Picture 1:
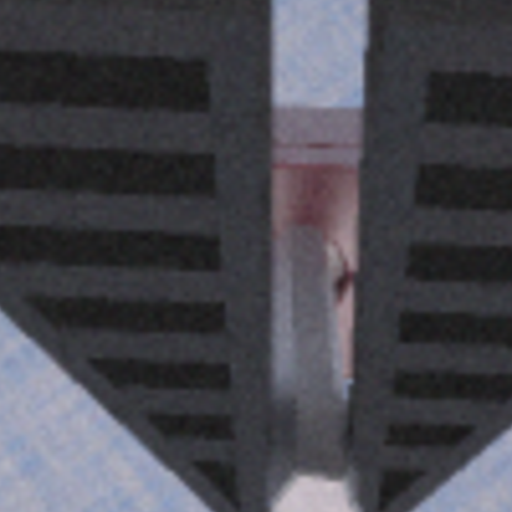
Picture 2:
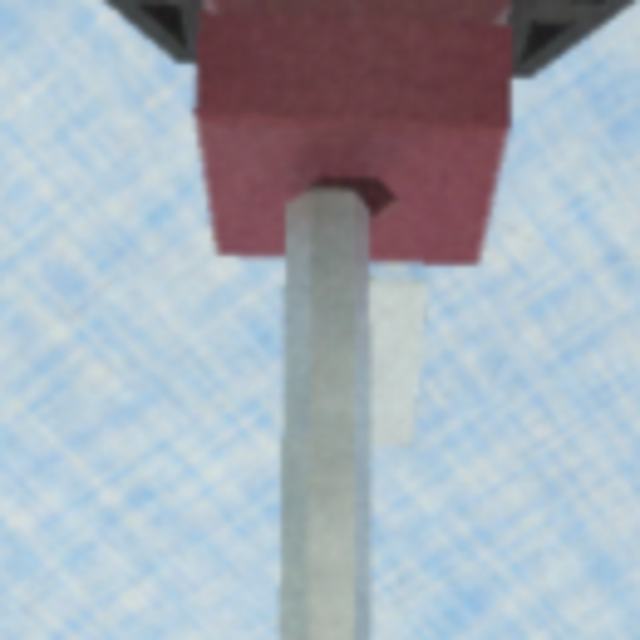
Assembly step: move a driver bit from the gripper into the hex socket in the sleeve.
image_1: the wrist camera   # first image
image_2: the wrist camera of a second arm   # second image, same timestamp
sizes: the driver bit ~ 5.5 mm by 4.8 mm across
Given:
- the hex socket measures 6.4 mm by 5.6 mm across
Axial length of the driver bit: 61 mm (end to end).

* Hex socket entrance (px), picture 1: x=315, y=276
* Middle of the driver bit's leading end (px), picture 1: x=300, y=253
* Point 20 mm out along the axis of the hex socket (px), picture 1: x=313, y=341
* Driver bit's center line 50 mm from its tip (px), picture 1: x=311, y=446
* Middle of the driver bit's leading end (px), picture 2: x=328, y=203
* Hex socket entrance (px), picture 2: x=349, y=201
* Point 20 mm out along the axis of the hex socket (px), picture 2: x=340, y=488
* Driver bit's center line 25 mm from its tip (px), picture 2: x=325, y=578
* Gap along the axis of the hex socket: 1.5 mm
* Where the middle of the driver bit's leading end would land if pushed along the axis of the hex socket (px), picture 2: x=328, y=183
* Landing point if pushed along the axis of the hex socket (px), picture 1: x=300, y=249
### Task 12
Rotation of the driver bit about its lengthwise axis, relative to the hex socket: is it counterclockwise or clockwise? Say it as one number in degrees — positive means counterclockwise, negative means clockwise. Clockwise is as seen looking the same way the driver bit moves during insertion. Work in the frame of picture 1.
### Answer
-8
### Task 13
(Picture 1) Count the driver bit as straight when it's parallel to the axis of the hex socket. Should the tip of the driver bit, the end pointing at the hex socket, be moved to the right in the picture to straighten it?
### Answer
Yes
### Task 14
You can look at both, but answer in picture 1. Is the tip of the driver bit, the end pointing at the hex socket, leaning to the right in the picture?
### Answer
No
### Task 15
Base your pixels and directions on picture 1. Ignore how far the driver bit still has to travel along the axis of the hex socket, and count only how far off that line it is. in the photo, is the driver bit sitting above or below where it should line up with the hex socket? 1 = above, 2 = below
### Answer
1
